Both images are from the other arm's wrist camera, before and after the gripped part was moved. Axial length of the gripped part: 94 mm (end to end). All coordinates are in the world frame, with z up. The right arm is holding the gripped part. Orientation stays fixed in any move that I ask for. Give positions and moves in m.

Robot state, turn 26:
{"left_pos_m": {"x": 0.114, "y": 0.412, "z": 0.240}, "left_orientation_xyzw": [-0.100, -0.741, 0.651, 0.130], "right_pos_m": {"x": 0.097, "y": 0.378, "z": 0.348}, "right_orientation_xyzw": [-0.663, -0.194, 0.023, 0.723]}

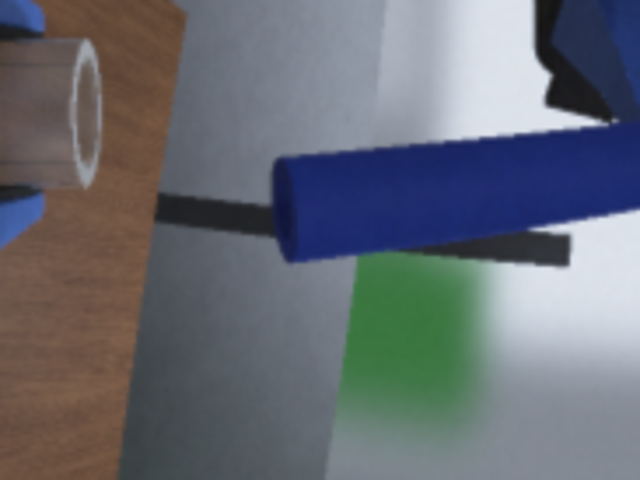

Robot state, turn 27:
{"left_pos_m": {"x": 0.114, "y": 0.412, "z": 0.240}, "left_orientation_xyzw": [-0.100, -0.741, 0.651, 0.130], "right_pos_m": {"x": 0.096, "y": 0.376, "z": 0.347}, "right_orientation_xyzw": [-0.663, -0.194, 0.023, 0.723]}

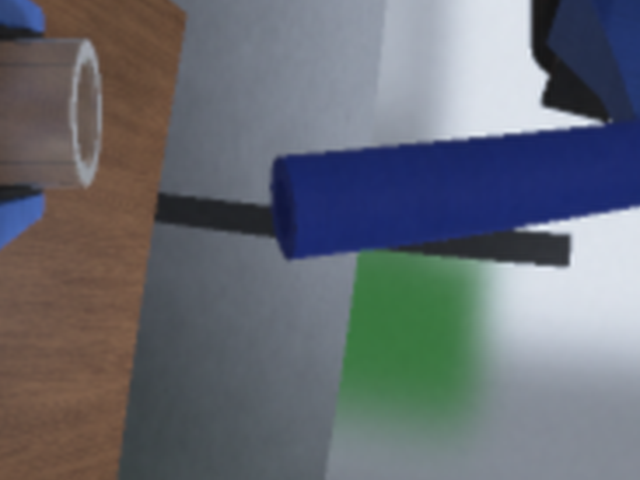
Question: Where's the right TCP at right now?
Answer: {"x": 0.096, "y": 0.376, "z": 0.347}

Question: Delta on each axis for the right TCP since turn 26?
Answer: {"x": -0.001, "y": -0.002, "z": -0.001}

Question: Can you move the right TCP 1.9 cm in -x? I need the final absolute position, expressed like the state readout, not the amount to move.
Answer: {"x": 0.077, "y": 0.376, "z": 0.347}

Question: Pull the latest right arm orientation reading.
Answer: [-0.663, -0.194, 0.023, 0.723]
